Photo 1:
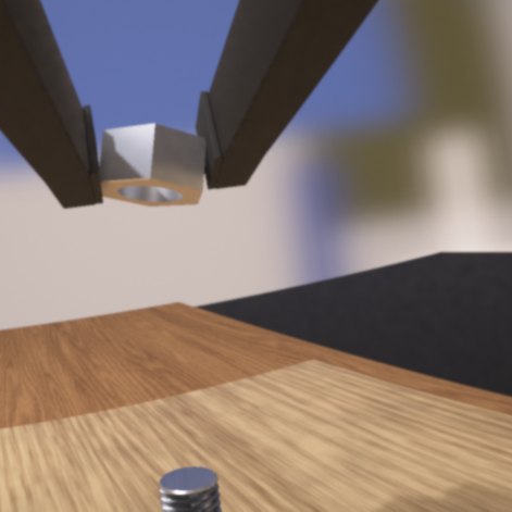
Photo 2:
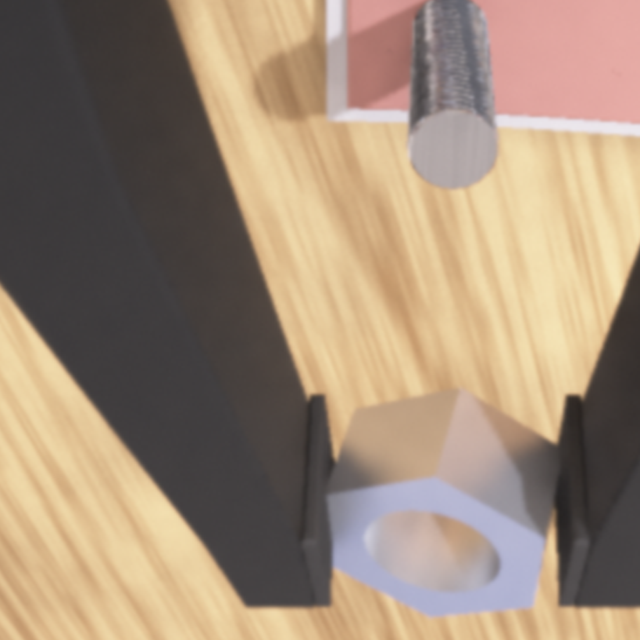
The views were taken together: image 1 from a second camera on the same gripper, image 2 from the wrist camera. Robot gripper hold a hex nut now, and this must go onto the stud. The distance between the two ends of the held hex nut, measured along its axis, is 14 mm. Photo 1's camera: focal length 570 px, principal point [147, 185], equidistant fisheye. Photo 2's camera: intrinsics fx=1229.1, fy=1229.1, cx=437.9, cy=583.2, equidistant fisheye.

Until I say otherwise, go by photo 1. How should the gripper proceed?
Swing the hex nut's tail end 12.1° to the left and 11.5° toward the viewer, pivoting on its leading end. Move the hex nut 6 mm toward the viewer. Then guide it straight on.
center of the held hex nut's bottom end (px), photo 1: [150, 194]
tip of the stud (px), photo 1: [187, 478]
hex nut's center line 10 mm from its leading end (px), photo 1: [153, 156]
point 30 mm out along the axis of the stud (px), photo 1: [173, 372]
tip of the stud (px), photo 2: [453, 151]
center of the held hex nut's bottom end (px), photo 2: [456, 464]
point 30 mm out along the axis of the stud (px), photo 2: [455, 240]
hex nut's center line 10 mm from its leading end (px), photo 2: [438, 528]
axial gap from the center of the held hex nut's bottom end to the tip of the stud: 75 mm
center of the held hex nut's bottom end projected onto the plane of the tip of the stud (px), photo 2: [451, 180]
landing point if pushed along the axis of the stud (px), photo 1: [186, 469]
